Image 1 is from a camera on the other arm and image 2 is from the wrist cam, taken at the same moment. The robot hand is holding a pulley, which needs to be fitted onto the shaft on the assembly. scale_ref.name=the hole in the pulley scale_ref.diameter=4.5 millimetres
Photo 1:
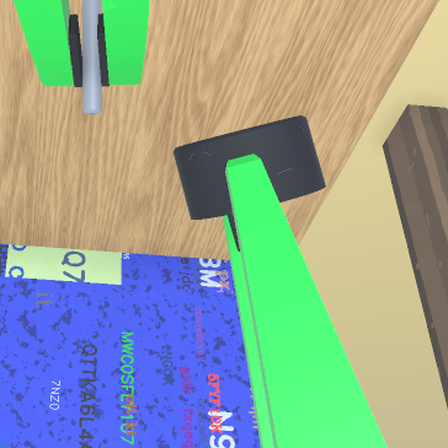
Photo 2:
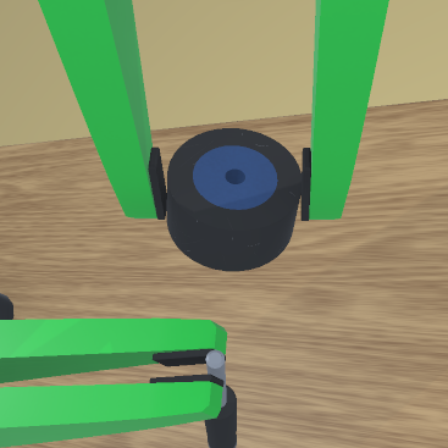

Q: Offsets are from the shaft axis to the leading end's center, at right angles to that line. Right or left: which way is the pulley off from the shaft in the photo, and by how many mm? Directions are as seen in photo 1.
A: Right, 32 mm
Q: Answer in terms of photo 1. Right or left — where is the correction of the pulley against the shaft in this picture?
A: Left
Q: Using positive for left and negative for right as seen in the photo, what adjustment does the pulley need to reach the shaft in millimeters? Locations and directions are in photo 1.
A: +32 mm
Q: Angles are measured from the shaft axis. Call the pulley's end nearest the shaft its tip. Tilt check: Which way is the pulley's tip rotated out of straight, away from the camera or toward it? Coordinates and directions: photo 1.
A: The tip is rotated 4° toward the camera.
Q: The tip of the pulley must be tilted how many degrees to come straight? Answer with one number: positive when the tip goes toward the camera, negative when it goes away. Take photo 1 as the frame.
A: -4°
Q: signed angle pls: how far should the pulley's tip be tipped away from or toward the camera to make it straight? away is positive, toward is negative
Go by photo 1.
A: +4°
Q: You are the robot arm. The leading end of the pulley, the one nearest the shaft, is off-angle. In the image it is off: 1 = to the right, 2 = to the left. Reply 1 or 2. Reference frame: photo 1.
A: 2
